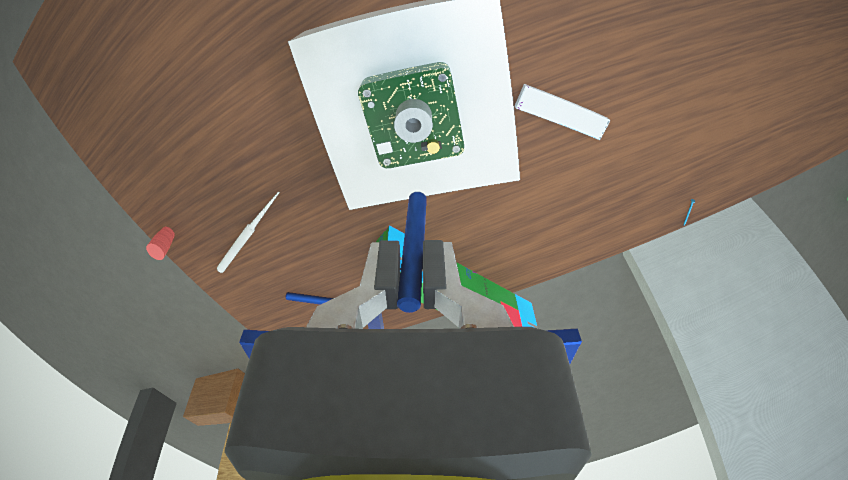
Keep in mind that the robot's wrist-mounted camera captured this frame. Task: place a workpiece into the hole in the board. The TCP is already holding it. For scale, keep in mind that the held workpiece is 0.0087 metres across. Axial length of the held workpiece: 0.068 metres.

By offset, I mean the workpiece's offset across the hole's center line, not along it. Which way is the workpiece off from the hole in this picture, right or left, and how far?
Right, 3.1 mm

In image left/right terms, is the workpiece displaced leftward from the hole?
No

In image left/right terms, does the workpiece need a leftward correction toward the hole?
Yes

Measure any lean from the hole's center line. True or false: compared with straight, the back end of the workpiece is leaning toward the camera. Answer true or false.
false

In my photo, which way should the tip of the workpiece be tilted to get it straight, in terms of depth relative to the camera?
Away from the camera

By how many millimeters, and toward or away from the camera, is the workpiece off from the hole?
19.7 mm away from the camera.

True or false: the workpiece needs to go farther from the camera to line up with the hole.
False

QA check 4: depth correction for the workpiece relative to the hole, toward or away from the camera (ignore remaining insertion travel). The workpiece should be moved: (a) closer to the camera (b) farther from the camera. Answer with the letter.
a

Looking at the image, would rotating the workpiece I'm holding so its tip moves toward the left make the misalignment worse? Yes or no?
No

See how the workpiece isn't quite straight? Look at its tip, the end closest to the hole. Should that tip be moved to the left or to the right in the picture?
Left
